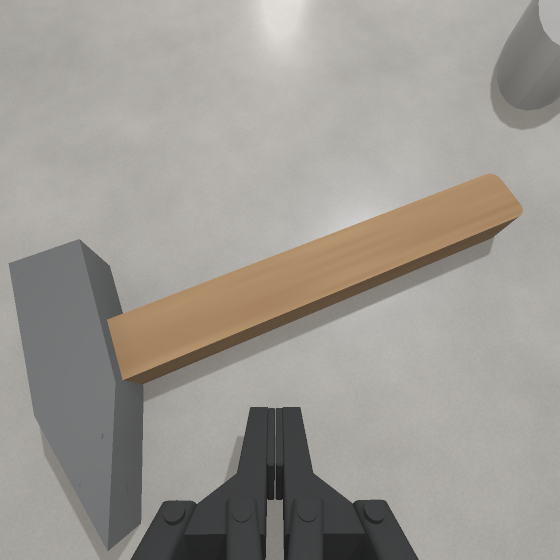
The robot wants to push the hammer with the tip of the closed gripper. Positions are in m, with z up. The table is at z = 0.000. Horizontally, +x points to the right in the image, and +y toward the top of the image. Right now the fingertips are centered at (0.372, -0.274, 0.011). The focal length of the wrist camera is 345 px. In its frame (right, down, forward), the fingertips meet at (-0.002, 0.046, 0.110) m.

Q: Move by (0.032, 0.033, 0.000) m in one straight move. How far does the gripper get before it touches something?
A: All the way

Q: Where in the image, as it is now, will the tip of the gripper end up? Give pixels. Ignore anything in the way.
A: (364, 323)

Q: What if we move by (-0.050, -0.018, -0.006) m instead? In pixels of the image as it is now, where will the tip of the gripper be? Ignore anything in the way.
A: (116, 485)

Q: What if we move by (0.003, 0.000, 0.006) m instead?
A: (286, 425)
